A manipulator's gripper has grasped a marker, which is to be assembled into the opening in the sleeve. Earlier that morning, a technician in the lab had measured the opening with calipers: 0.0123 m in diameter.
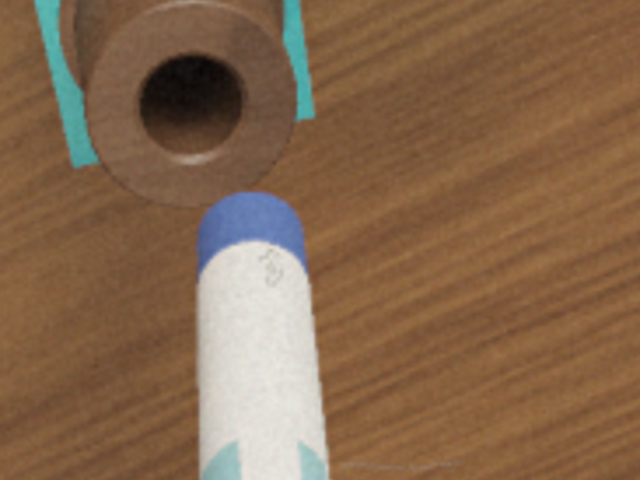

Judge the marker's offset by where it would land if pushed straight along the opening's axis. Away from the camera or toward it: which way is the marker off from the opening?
away

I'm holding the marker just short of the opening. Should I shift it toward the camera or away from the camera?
I should shift it toward the camera.

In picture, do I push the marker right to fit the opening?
No

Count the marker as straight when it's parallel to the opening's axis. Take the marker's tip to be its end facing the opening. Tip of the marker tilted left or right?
Right

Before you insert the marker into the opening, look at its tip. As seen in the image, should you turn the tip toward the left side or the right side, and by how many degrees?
The left side, 5 degrees
